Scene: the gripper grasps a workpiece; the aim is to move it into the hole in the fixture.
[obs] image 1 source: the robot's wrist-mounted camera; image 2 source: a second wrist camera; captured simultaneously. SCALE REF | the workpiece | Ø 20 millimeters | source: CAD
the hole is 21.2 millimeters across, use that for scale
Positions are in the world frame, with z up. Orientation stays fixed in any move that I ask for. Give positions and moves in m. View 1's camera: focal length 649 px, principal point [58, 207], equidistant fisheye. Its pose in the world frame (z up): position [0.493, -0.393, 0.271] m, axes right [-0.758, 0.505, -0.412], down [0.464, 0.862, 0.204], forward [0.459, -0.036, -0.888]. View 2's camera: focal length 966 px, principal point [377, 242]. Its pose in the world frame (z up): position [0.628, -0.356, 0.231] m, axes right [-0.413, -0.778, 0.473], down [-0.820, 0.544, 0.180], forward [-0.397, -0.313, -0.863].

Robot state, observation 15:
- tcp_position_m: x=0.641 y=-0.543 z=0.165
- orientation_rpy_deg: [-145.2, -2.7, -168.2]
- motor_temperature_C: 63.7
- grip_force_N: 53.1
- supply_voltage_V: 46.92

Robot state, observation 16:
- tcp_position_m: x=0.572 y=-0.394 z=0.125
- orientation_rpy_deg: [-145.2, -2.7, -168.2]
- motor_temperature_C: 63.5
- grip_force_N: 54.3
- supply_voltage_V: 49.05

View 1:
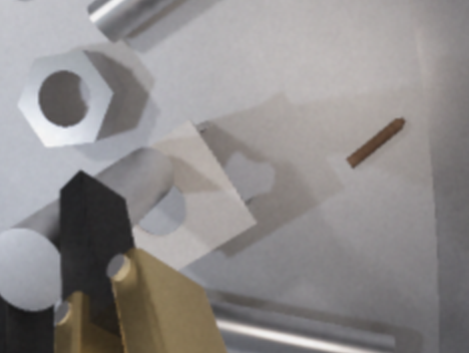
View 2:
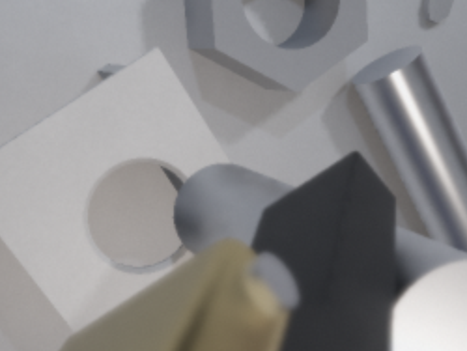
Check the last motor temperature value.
63.5 C
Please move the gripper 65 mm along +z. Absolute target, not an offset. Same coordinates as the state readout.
x=0.572 y=-0.394 z=0.190
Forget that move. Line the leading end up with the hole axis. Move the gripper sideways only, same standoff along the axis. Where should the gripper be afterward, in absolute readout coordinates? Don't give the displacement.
x=0.578 y=-0.381 z=0.125
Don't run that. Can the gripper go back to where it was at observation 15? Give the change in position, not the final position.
x=0.069 y=-0.149 z=0.040
